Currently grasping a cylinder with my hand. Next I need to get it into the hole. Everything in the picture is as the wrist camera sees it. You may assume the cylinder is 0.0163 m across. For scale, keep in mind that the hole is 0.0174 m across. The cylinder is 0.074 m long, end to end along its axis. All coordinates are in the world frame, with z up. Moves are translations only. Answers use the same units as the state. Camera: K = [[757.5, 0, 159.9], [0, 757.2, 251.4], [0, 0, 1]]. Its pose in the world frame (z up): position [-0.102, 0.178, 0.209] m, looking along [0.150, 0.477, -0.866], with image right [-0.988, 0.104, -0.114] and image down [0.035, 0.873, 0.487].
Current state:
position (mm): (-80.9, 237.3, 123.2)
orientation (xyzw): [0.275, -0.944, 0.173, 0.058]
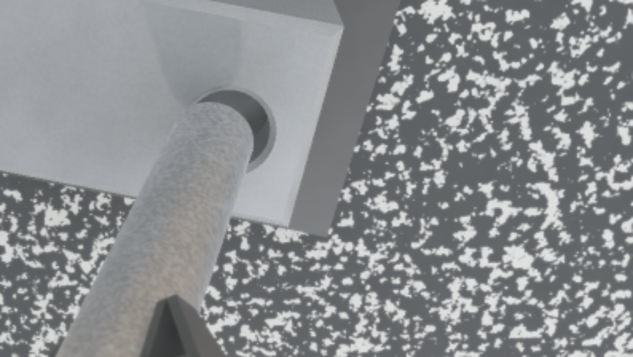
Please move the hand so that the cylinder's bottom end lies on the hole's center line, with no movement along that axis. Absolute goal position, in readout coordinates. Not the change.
(-83.5, 238.8, 123.2)
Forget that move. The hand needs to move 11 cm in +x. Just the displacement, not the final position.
(110.0, 0.0, 0.0)
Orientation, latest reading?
[0.275, -0.944, 0.173, 0.058]
